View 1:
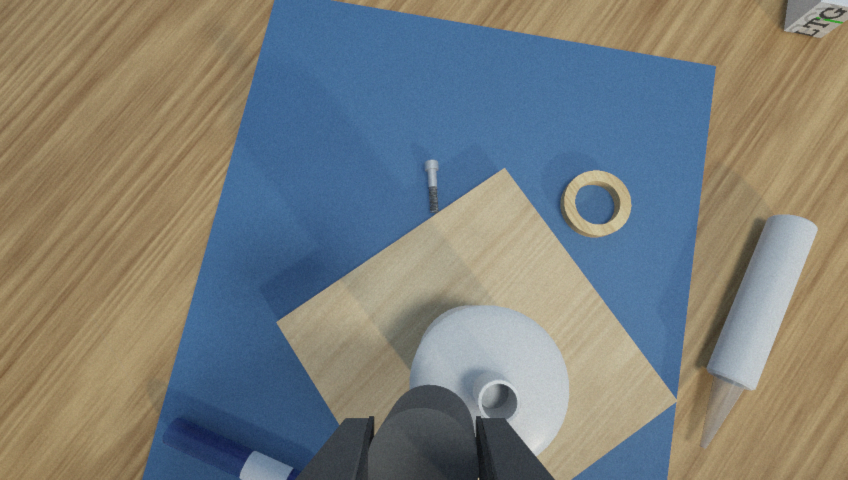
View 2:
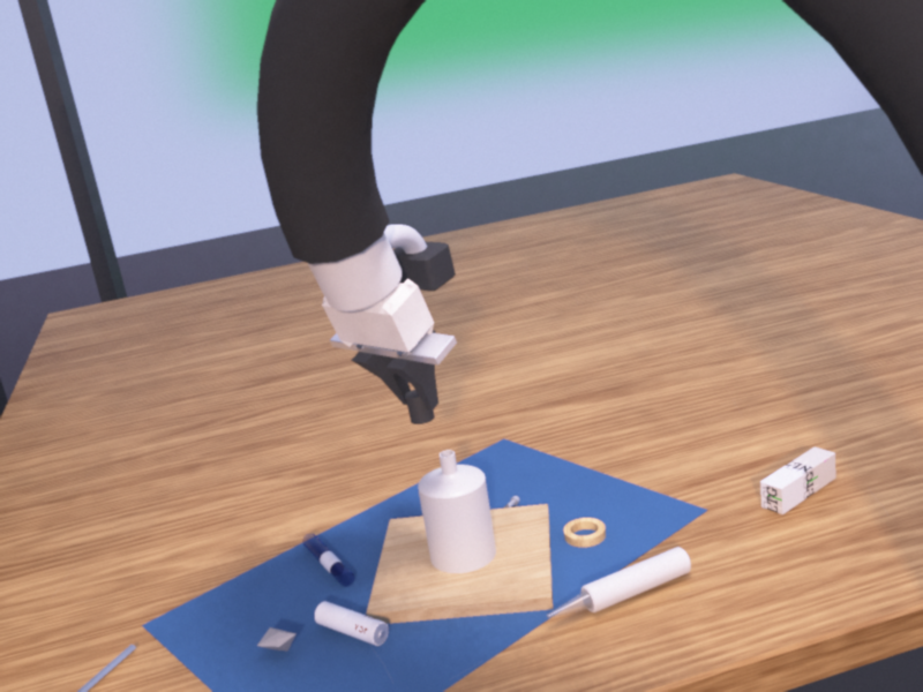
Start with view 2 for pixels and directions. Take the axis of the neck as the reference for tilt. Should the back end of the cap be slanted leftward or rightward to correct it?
It should be slanted rightward.
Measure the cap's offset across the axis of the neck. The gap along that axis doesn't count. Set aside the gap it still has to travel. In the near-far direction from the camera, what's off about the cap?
It's too far from the camera.
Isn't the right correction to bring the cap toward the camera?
Yes
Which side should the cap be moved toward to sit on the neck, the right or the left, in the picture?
right
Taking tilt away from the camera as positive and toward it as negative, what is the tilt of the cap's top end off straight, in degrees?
+2°
